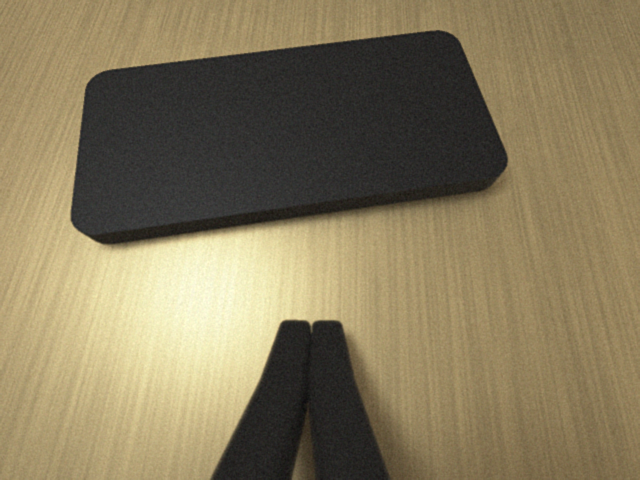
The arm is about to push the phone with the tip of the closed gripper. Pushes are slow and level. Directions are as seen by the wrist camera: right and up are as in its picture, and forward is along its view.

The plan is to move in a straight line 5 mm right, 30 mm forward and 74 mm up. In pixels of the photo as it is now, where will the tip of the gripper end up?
(328, 104)

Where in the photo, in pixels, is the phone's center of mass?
(286, 127)

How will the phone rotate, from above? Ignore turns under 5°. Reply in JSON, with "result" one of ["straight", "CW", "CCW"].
{"result": "CCW"}
